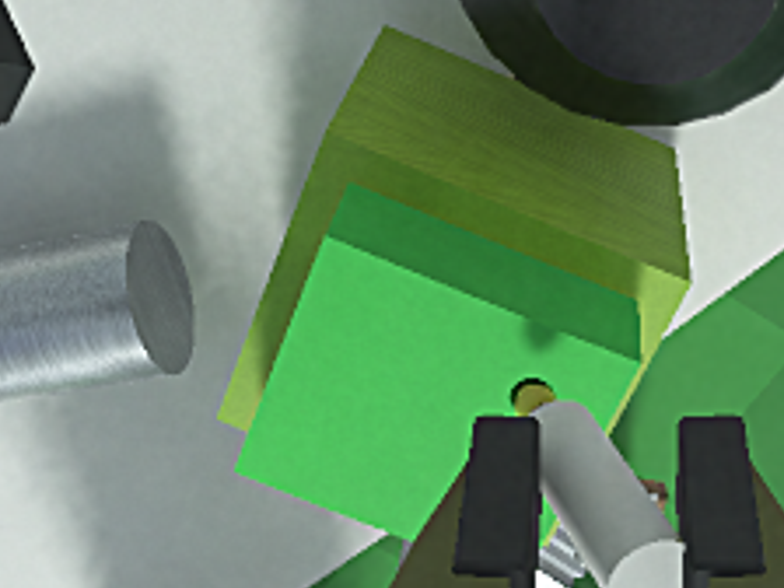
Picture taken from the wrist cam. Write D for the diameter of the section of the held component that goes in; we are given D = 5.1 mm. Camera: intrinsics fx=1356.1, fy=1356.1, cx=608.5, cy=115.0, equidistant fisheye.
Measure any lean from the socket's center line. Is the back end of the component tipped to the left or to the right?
right
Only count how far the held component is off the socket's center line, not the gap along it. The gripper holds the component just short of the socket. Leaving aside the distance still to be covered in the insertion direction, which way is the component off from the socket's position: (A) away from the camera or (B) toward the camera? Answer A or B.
B
